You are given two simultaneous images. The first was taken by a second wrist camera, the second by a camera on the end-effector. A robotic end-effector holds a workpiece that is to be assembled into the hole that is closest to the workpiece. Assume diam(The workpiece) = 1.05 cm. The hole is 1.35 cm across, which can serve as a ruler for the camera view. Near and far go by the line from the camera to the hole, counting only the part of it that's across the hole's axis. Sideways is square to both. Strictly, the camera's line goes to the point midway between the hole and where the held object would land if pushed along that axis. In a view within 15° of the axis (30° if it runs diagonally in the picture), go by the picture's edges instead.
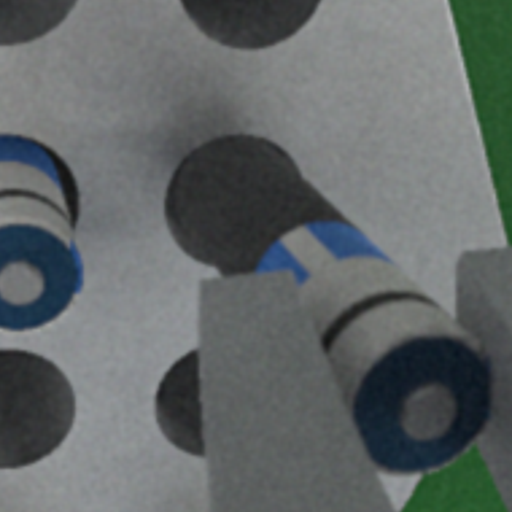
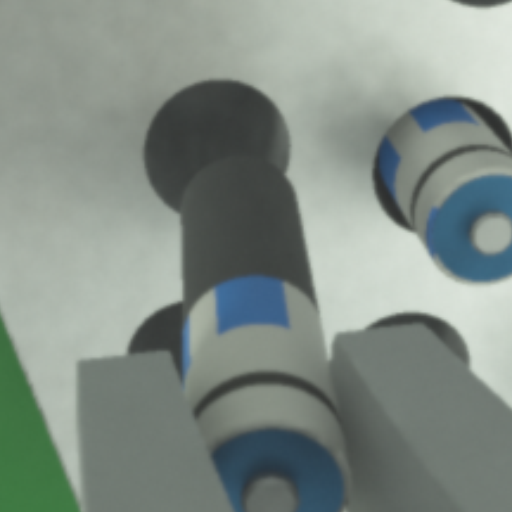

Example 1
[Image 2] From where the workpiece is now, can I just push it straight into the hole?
No. Swing the workpiece's rear end 5 degrees right and 2 degrees towards the camera, pivoting on its tip. Shift the workpiece 3.8 mm towards the camera. Then push it straight in.
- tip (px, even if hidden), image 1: (231, 190)
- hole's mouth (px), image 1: (235, 203)
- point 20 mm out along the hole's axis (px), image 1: (287, 295)
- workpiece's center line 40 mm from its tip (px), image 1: (399, 379)
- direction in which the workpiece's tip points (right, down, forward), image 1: [-0.30, -0.42, 0.86]
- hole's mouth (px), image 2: (217, 152)
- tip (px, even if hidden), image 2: (239, 209)
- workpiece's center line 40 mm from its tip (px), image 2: (265, 458)
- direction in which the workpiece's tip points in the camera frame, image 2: [0.01, -0.56, 0.83]
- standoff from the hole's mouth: 5.4 mm
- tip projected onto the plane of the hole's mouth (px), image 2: (232, 189)
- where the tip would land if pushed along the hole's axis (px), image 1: (219, 169)
